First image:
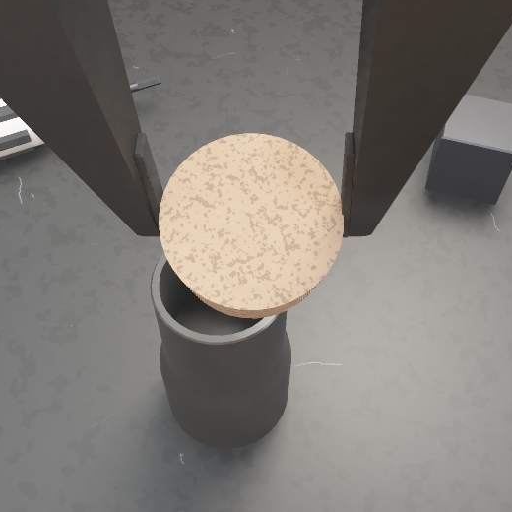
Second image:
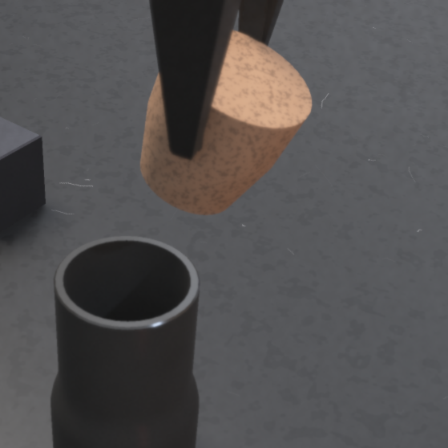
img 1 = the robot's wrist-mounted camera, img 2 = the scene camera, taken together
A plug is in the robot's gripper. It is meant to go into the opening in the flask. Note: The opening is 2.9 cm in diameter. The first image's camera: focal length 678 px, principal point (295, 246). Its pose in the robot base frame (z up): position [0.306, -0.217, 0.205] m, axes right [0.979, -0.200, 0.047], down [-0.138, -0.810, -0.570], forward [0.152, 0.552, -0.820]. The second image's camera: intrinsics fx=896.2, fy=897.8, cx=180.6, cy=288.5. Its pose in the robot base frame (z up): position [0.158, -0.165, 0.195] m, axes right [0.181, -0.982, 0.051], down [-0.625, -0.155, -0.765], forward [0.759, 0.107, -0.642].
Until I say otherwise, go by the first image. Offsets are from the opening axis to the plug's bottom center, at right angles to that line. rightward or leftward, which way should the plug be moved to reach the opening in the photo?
leftward

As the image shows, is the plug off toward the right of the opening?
Yes

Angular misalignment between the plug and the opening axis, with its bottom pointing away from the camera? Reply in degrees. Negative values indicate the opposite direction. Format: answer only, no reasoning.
20

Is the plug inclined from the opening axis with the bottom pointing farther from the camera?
Yes

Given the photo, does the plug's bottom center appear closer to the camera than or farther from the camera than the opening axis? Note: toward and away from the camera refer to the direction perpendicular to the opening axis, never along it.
Closer

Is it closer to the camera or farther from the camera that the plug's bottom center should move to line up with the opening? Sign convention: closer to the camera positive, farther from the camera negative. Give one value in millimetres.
-10.7
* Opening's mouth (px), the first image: (219, 281)
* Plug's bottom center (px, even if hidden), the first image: (253, 259)
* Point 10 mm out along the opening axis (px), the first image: (218, 258)
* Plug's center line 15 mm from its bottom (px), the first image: (252, 239)
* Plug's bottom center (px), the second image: (187, 178)
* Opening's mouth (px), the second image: (127, 278)
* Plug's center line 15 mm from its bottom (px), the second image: (215, 124)
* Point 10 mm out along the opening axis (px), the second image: (127, 243)
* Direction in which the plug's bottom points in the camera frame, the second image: [-0.37, 0.63, 0.68]
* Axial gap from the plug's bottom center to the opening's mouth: 25.0 mm
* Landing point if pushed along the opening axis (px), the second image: (181, 269)
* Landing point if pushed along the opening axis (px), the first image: (253, 318)
